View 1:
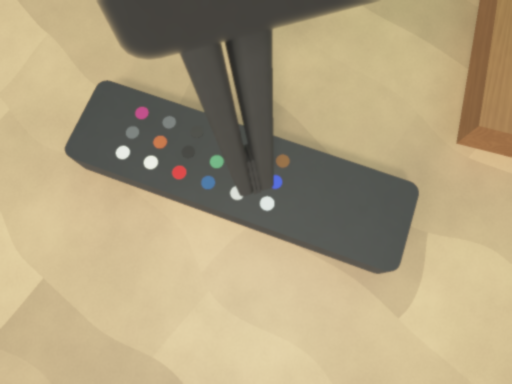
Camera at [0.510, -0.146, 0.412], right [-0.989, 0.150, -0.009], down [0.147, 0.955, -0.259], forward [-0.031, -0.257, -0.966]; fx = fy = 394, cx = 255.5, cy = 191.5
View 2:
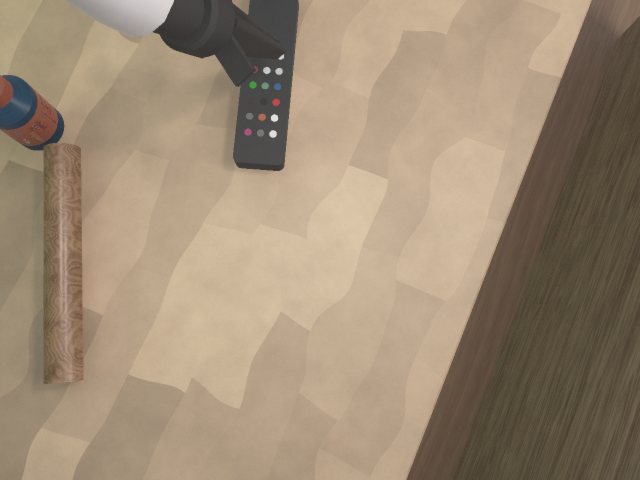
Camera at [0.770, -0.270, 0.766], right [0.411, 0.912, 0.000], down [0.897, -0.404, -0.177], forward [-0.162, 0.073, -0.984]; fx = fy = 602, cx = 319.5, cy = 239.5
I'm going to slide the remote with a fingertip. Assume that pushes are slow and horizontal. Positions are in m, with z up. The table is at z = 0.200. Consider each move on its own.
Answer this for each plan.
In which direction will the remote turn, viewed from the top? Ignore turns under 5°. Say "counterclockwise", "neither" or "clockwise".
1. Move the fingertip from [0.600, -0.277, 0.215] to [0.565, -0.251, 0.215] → neither
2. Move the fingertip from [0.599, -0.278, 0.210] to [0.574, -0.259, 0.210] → neither
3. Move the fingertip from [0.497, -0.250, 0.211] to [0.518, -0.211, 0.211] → counterclockwise
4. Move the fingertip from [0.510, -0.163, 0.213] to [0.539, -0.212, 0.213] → clockwise
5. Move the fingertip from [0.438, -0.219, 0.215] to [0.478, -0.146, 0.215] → clockwise
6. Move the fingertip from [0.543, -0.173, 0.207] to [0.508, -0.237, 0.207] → clockwise
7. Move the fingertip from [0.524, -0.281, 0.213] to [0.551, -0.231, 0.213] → counterclockwise
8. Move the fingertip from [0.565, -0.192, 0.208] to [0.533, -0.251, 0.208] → clockwise
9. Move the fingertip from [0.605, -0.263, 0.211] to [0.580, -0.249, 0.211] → neither
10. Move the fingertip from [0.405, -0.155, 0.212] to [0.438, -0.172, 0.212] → neither
